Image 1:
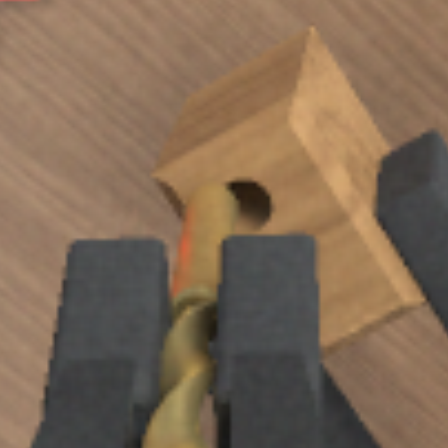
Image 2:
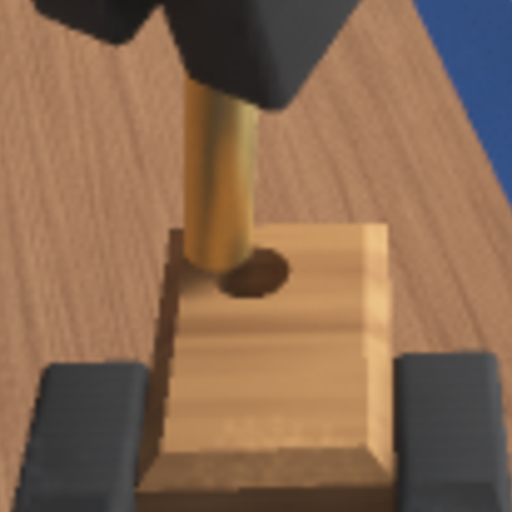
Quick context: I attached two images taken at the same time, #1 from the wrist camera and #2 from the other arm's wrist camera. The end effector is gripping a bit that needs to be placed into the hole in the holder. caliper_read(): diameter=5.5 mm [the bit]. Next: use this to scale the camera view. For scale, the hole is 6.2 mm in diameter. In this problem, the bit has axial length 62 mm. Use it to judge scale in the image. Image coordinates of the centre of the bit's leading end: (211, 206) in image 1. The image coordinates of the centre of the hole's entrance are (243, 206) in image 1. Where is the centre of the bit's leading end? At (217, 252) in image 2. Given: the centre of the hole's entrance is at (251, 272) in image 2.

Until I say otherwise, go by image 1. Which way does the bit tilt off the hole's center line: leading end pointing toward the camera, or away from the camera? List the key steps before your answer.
Leading end at (211, 206)
30 mm back along its center line: (195, 327)
If it were straight, that would be at (166, 338)
The difference has a component of 18.0 px toward the camera
At about 10.57 px/mm, that's 18.0 / 10.57 = 1.7 mm
Its back end leans asin(1.7 / 30) = 3° that way, so its leading end points away from the camera
=> away
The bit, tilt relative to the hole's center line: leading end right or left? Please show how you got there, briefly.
Leading end at (211, 206)
30 mm back along its center line: (195, 327)
If it were straight, that would be at (166, 338)
The difference has a component of 24.6 px right
At about 11.52 px/mm, that's 24.6 / 11.52 = 2.1 mm
Its back end leans asin(2.1 / 30) = 4° that way, so its leading end points left
=> left
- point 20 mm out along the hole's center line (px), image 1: (220, 287)
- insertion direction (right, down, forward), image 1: [0.01, -0.21, 0.98]
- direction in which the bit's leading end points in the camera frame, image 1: [-0.07, -0.18, 0.98]
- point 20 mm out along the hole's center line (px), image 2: (235, 68)
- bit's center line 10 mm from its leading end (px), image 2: (219, 156)
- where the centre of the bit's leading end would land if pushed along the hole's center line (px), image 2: (217, 257)
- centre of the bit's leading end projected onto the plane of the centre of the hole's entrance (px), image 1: (212, 204)
